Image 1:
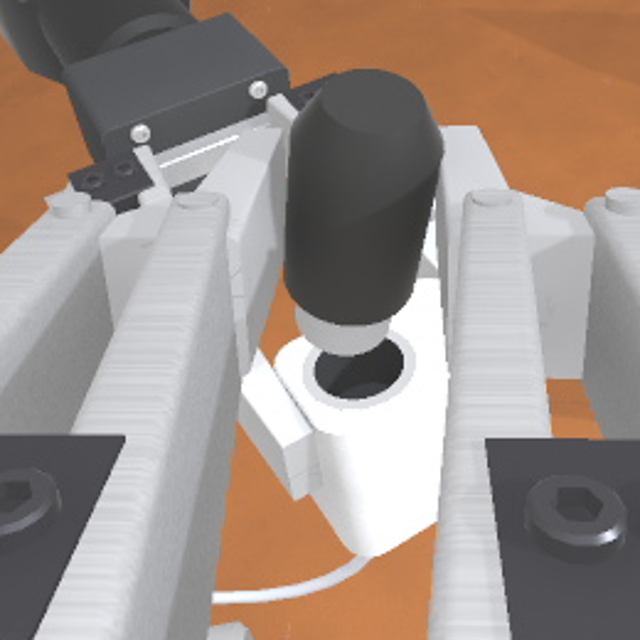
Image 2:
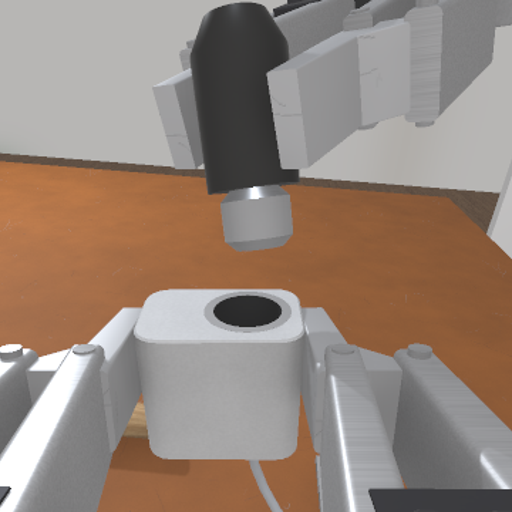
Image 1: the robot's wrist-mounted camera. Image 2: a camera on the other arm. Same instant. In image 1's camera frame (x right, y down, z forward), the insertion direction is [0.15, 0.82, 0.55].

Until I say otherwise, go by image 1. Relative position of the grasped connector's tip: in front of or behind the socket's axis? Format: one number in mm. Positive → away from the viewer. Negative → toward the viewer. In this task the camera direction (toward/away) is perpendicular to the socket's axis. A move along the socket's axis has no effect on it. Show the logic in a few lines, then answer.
Image 1: tip at [342, 324], socket at [358, 365]
Image 2: tip at [260, 247], socket at [247, 310]
Let g be the gap along the axis, d the offset away from image 1's camera, and s the offset to the right in image 1
s ≈ -1.5 mm
In image 1 it looks 7.5 mm out along the axis: 0.72 g + 0.7 d = 7.5
In image 2 it looks 15.3 mm out along the axis: 0.89 g - 0.43 d + 0.17 s = 15.3
Solving: g = 15.1 mm, d = -4.9 mm
Final answer: -4.9
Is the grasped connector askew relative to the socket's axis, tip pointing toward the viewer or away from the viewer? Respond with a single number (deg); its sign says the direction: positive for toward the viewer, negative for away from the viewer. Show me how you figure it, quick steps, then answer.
If it were straight, the grasped connector would be seen about 49° from end-on
It's seen about 37° from end-on
Its rear end leans 49 - 37 = 12° toward the viewer, so its tip points away from the viewer
Final answer: -12
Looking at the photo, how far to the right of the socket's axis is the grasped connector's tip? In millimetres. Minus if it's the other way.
-1.5
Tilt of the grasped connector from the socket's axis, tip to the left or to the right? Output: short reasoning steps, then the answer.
Tip at [342, 324]
30 mm back along its center line: [358, 204]
If it were straight, that would be at [312, 182]
The difference has a component of 40.7 px to the right
At about 6.48 px/mm, that's 40.7 / 6.48 = 6.3 mm
Its rear end leans asin(6.3 / 30) = 12° that way, so its tip points to the left
Final answer: left
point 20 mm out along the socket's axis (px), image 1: [342, 285]
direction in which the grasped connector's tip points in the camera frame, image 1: [-0.10, 0.71, 0.70]
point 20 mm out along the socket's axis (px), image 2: [247, 234]
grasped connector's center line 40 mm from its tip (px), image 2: [240, 67]
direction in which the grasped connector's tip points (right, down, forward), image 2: [0.12, 0.96, 0.26]
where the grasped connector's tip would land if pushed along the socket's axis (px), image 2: [259, 303]
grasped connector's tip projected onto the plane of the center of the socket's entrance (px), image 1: [354, 385]
